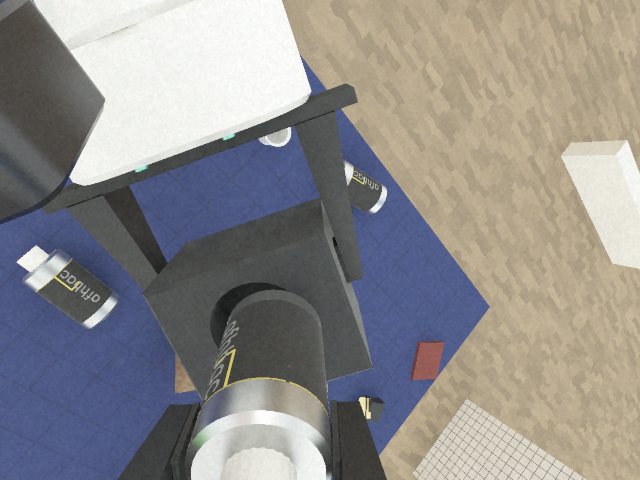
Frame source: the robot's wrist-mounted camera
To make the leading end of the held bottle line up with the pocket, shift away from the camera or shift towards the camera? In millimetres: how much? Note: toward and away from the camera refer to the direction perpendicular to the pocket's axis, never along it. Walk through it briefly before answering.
Leading end at [274, 328], pocket at [260, 327]
Gap along the axis ≈ 4.8 mm
Pushed straight in, it lands at [275, 322]
Its miss has a component of 7.5 px towards the camera
Scale that way ≈ 2.17 px/mm
Offset = 7.5 / 2.17 = 3.5 mm
Final answer: Away, 3.5 mm
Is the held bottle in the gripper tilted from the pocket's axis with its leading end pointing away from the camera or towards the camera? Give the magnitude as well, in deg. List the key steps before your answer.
If it were straight, the held bottle would be seen about 32° from end-on
It's seen about 33° from end-on
Its rear end leans 33 - 32 = 1° away from the camera, so its leading end points towards the camera
Final answer: Towards, 1 degree
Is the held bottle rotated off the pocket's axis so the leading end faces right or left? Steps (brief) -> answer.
Leading end at [274, 328]
50 mm back along its center line: [264, 429]
If it were straight, that would be at [259, 427]
The difference has a component of 5.2 px right
At about 3.67 px/mm, that's 5.2 / 3.67 = 1.4 mm
Its rear end leans asin(1.4 / 50) = 2° that way, so its leading end points left
Final answer: Left
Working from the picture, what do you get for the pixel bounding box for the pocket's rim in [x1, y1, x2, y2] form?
[210, 282, 309, 368]
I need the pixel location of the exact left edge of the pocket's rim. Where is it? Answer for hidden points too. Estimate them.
[210, 319]
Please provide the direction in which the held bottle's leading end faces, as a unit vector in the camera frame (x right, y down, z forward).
[-0.05, -0.36, 0.93]
